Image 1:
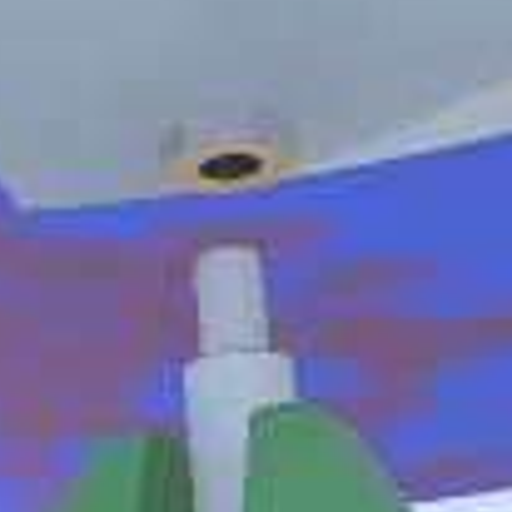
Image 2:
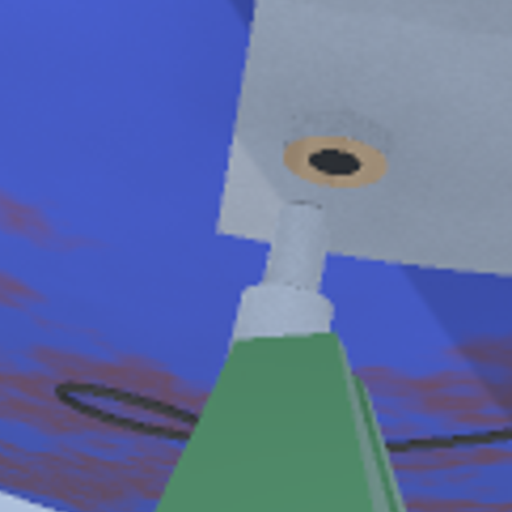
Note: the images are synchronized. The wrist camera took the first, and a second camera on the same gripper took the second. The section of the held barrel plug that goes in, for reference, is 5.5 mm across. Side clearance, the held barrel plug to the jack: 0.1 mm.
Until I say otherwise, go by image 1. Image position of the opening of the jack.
(230, 167)

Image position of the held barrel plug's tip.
(226, 251)

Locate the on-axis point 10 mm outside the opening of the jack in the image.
(241, 267)

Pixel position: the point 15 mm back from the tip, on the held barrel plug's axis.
(241, 409)

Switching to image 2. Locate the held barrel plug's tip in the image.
(306, 210)

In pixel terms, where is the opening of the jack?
(335, 162)

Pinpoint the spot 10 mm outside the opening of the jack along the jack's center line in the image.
(322, 241)

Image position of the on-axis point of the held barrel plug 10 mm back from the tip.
(289, 293)

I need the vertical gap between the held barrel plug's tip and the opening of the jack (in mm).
7 mm

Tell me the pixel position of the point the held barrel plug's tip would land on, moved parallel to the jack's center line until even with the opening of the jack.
(315, 152)

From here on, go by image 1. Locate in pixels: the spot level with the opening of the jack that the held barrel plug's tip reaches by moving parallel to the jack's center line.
(218, 179)

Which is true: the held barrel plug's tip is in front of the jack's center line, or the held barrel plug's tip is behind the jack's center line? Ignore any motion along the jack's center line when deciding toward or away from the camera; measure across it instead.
Behind

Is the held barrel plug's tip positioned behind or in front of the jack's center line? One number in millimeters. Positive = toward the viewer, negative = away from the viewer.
-2

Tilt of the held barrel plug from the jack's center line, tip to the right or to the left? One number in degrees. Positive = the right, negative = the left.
0

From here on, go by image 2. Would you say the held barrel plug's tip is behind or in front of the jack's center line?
In front
